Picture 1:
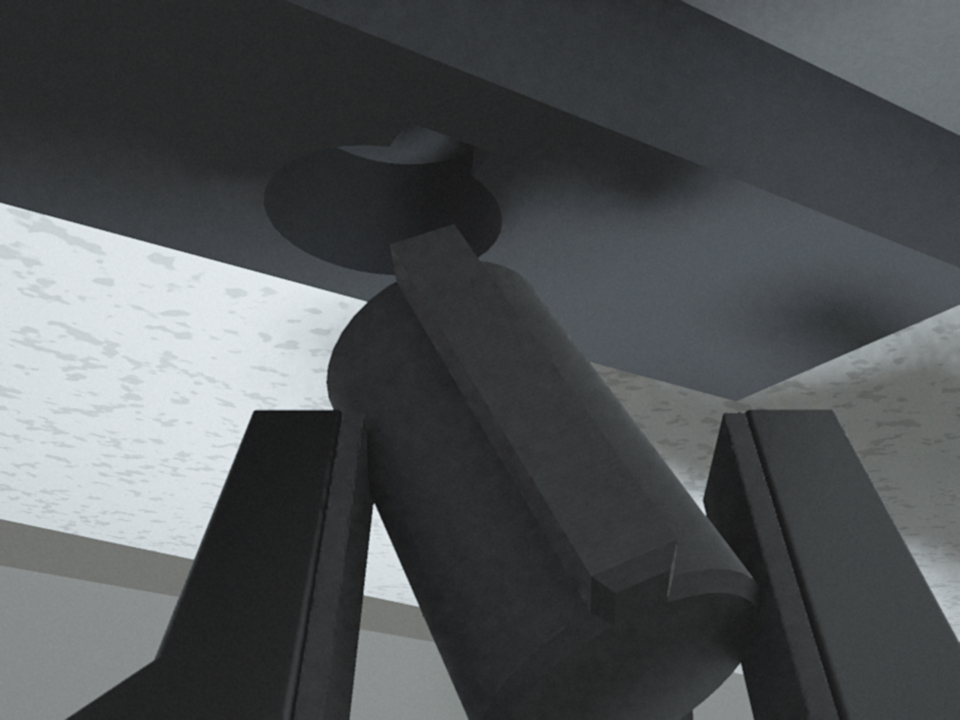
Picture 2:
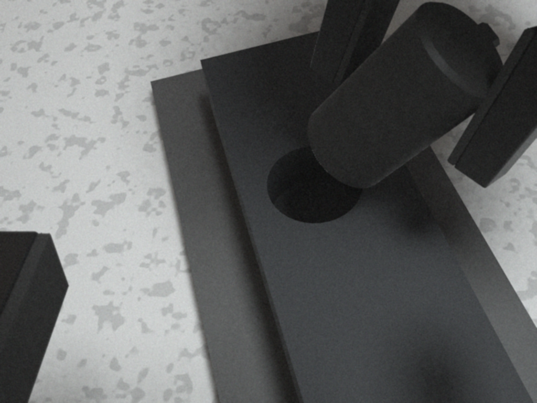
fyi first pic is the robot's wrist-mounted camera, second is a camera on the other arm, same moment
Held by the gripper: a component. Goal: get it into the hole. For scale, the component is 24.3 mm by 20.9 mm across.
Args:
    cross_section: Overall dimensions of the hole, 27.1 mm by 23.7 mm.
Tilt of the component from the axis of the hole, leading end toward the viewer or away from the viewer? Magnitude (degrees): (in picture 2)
Away, 2°

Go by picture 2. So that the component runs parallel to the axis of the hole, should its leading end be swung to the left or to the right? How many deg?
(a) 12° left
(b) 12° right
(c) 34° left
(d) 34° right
d

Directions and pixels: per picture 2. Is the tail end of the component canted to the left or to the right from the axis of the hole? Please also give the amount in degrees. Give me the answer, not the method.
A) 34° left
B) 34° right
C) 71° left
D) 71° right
B

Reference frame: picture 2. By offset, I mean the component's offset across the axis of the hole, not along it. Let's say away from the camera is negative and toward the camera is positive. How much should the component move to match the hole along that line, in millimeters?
-2 mm

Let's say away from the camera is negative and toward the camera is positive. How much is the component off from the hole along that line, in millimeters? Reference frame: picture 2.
+2 mm

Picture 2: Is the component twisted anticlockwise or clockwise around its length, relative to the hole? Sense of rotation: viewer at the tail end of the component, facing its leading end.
Anticlockwise
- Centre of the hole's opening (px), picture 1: (384, 218)
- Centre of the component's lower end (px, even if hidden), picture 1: (436, 351)
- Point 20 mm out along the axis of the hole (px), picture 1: (364, 404)
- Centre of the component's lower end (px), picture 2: (344, 148)
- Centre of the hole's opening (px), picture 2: (314, 182)
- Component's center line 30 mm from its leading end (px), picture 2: (444, 63)
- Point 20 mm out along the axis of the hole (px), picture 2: (313, 128)
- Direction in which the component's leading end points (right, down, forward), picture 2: [-0.50, 0.44, 0.75]
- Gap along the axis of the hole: 16 mm
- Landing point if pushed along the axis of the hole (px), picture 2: (342, 189)
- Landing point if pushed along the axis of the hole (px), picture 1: (446, 202)
